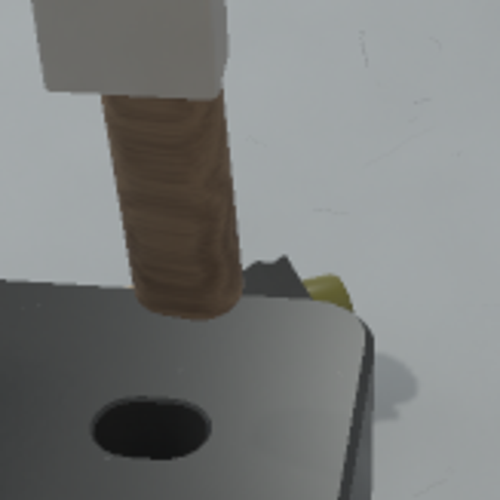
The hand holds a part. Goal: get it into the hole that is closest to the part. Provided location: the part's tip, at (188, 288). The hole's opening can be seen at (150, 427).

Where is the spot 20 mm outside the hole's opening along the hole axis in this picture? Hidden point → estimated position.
(142, 303)
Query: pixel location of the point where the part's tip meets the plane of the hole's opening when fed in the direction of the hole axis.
(195, 425)
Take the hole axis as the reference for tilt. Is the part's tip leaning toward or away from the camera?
It's leaning away from the camera.
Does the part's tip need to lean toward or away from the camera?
It needs to lean toward the camera.
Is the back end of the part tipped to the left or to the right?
left
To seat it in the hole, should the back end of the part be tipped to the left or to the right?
right
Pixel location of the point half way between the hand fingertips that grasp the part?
(154, 5)
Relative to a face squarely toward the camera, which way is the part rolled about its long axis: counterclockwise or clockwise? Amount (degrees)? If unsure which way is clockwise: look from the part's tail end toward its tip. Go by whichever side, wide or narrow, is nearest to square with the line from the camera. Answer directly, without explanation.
21.5° clockwise
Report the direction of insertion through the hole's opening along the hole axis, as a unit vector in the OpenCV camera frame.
[0.05, 0.73, 0.68]
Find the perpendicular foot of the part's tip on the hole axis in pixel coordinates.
(141, 290)
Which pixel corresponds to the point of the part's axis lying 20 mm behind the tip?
(173, 178)
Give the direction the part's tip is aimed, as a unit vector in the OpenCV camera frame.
[0.10, 0.54, 0.84]
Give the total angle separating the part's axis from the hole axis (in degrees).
14.5
